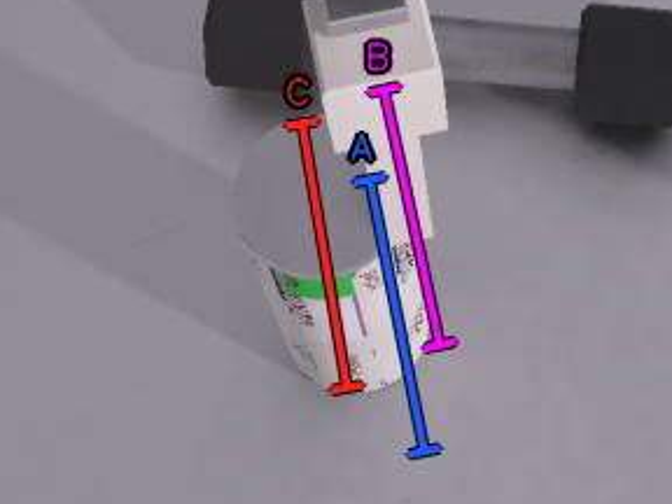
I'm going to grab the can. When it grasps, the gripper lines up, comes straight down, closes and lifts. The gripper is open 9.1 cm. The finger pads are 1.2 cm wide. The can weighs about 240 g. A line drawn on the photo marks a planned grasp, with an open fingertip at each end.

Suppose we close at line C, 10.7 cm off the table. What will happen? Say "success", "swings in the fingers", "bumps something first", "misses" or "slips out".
success
